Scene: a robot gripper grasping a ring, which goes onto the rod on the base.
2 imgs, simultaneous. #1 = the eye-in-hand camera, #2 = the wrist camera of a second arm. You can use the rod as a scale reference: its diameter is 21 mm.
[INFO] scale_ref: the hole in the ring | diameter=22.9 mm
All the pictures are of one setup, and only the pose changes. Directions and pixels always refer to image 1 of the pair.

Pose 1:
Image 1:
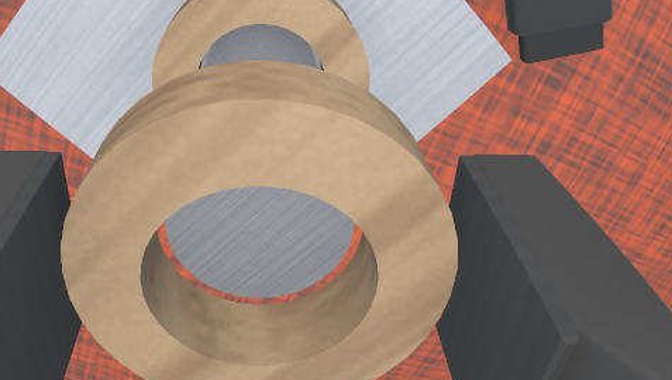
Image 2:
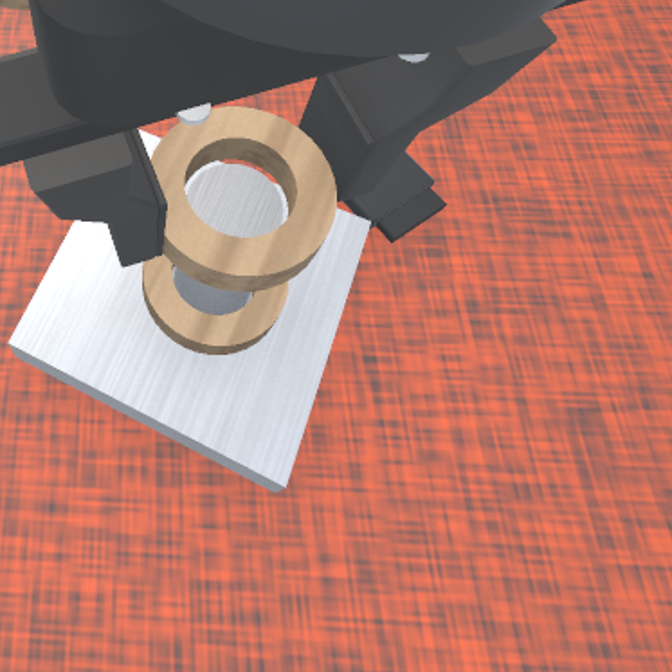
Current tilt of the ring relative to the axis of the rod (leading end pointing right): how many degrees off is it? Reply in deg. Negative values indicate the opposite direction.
0
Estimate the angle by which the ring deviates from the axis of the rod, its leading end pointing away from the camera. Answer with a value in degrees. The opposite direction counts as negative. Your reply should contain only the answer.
0
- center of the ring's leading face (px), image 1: (259, 228)
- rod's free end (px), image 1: (259, 227)
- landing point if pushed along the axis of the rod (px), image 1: (259, 227)
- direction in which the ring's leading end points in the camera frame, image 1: [0.00, -0.50, 0.86]

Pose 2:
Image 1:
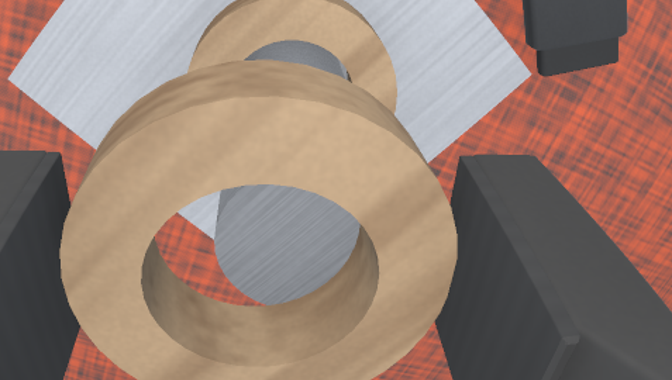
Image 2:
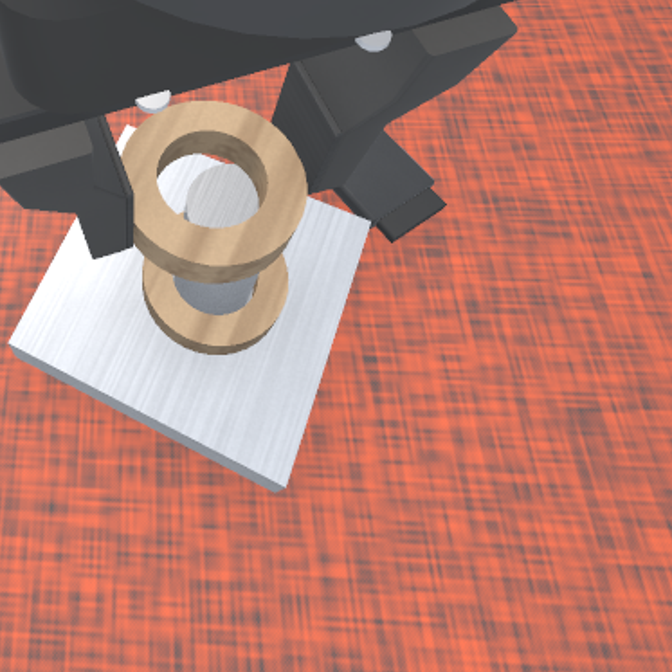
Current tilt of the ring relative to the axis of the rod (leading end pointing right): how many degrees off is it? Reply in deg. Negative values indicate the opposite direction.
-3
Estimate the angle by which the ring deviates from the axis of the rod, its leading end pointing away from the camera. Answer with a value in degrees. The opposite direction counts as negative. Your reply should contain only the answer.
1
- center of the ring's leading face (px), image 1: (257, 229)
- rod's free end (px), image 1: (305, 245)
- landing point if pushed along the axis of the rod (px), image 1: (257, 223)
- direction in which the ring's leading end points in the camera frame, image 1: [-0.04, -0.49, 0.87]

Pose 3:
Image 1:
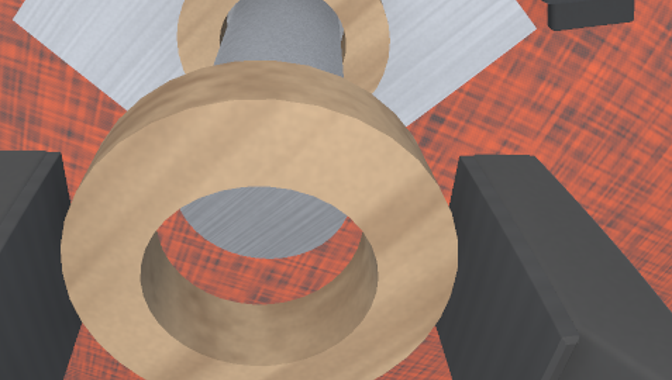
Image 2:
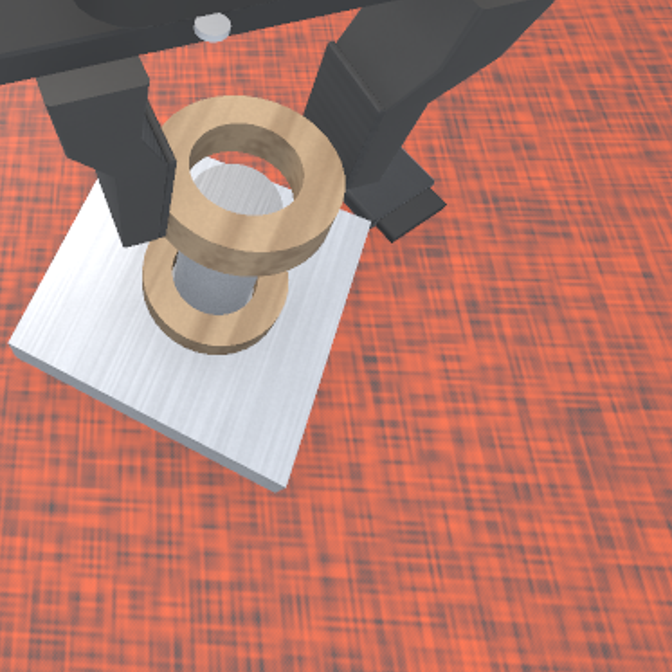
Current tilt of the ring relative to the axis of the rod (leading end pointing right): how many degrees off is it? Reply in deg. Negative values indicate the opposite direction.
-4
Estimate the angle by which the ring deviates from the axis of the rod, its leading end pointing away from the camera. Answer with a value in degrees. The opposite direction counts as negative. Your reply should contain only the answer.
8
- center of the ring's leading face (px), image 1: (259, 228)
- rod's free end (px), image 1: (262, 196)
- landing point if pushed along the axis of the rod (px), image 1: (263, 196)
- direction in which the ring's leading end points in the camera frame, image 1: [0.00, -0.50, 0.86]

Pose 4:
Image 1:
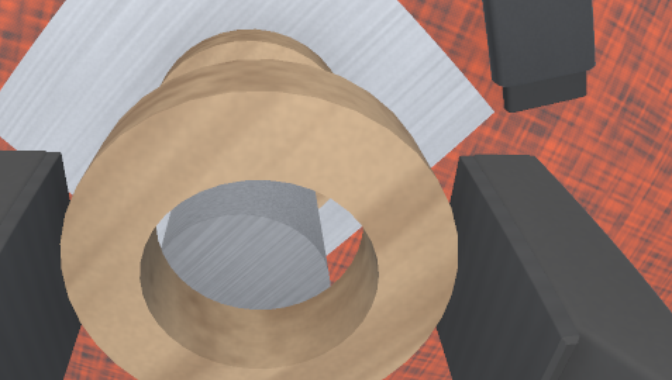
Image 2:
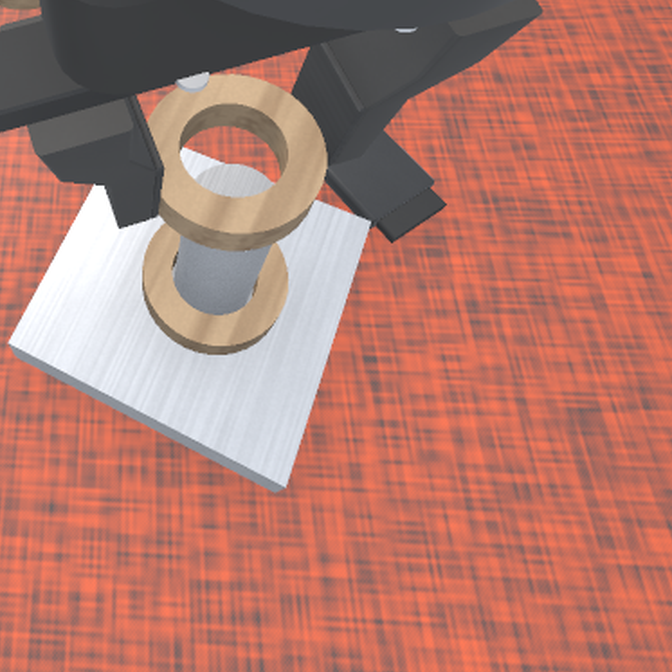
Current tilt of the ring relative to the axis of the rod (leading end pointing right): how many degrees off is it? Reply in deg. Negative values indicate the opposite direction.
0
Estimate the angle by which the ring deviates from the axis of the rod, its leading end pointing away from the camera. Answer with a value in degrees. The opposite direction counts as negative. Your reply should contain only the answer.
0
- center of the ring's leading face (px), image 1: (259, 230)
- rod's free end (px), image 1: (241, 290)
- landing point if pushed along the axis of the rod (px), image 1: (259, 229)
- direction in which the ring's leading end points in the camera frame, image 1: [0.00, -0.46, 0.89]

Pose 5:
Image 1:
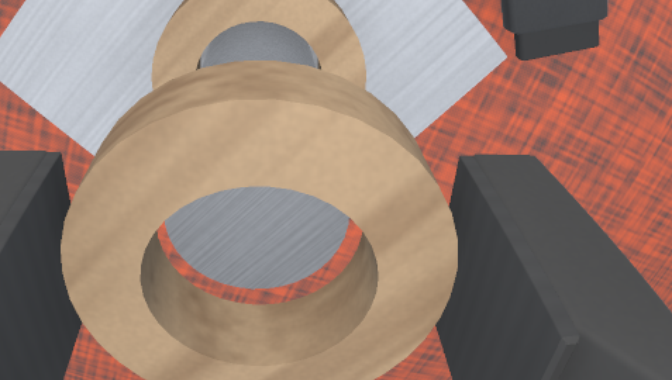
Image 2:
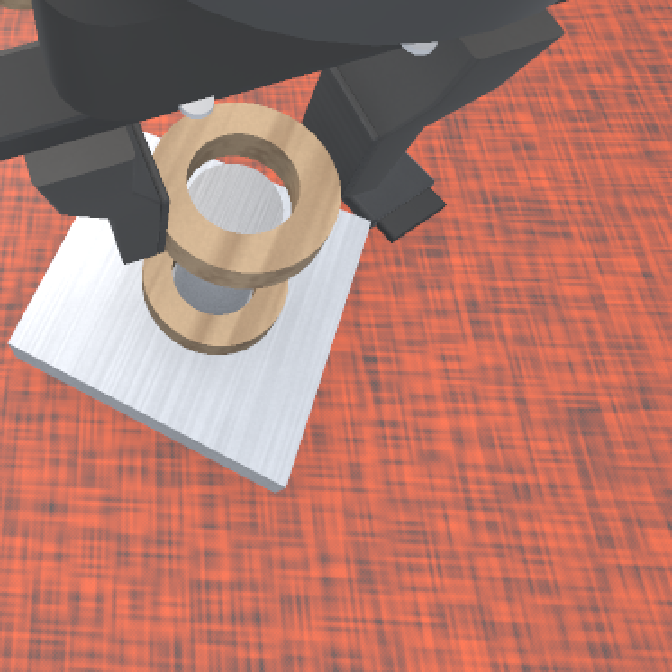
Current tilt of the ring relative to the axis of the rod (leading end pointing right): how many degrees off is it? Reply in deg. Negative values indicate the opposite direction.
0
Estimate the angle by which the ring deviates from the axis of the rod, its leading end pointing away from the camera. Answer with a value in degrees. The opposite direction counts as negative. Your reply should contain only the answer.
0
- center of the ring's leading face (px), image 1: (259, 228)
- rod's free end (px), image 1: (256, 219)
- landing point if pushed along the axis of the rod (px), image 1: (259, 219)
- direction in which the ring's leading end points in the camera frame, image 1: [0.00, -0.50, 0.86]

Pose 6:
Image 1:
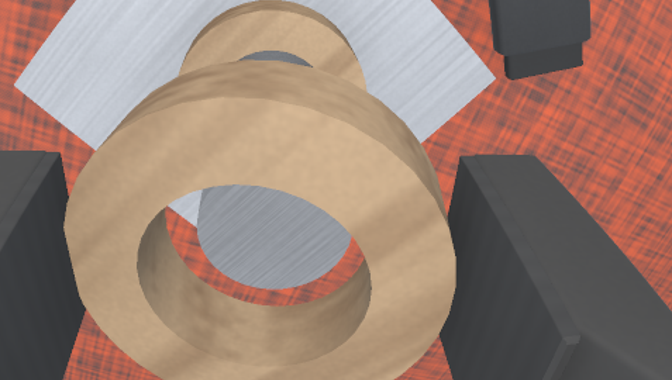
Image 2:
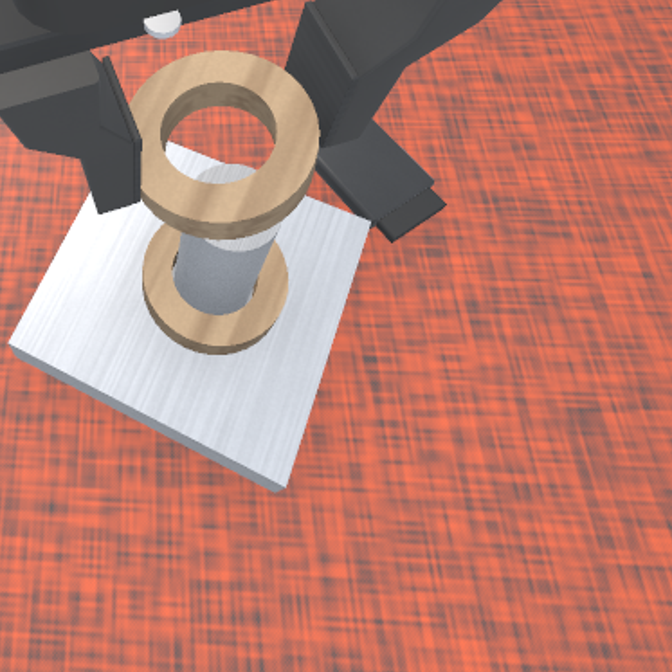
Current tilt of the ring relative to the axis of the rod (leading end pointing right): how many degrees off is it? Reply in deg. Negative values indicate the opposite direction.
9
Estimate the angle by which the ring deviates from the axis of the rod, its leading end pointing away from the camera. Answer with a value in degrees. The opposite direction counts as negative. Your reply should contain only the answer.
1
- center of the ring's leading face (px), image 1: (265, 229)
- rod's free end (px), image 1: (275, 230)
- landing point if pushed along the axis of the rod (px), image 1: (265, 178)
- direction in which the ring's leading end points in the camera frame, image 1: [0.15, -0.49, 0.86]
